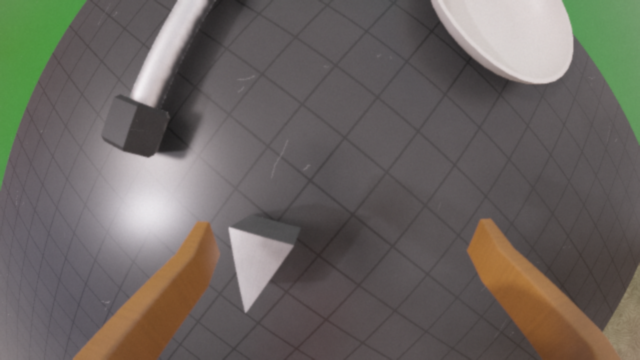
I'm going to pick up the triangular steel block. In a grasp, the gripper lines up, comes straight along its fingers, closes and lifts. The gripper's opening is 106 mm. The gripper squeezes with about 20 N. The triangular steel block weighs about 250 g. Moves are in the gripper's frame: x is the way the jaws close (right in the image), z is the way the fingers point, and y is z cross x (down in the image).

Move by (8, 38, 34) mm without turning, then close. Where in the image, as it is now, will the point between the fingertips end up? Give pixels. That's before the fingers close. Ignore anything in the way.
(354, 247)

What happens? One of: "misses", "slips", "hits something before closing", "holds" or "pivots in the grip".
hits something before closing
